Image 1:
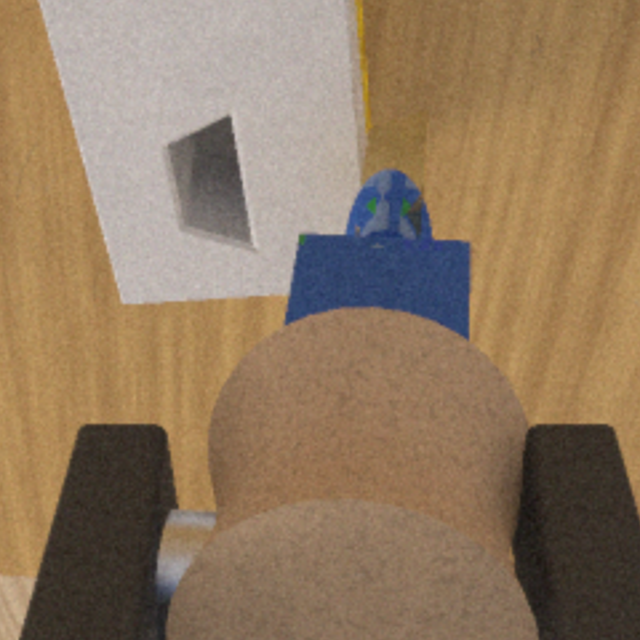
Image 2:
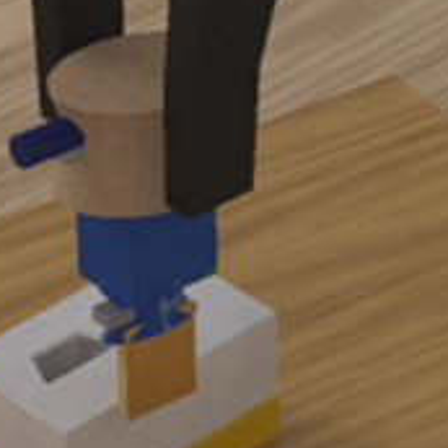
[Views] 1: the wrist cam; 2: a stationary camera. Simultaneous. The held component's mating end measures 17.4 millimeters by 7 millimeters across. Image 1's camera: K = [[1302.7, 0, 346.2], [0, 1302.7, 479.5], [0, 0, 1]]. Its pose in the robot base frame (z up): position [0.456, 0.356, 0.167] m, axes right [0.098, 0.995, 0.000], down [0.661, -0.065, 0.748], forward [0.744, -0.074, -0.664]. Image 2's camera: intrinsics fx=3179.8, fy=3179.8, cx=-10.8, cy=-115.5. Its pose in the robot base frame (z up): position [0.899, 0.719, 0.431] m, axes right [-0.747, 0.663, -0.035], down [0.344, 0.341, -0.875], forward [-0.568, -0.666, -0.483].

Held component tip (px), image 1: (396, 168)
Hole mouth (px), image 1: (208, 187)
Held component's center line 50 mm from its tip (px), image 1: (370, 458)
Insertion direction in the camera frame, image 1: [0.00, -0.75, 0.66]
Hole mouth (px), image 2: (69, 353)
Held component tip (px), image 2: (151, 400)
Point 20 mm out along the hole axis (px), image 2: (66, 273)
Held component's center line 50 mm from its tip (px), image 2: (145, 180)
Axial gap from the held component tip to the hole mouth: 1 mm
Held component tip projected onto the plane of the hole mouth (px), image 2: (151, 402)
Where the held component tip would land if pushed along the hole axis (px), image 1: (396, 165)

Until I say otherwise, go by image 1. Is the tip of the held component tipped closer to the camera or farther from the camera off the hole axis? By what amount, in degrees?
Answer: Farther, 2°

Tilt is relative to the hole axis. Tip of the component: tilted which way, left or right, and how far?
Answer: 5° to the right

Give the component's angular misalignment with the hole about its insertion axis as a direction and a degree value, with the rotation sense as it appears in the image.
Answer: clockwise 5 deg

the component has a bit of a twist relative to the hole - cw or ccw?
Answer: cw

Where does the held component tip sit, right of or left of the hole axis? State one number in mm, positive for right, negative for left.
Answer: 23

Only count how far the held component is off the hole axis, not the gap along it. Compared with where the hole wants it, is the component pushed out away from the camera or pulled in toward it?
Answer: Pulled in

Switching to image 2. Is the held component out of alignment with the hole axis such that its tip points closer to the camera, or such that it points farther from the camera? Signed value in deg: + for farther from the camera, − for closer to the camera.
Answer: -5

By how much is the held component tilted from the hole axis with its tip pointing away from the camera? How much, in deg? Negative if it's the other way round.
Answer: -5
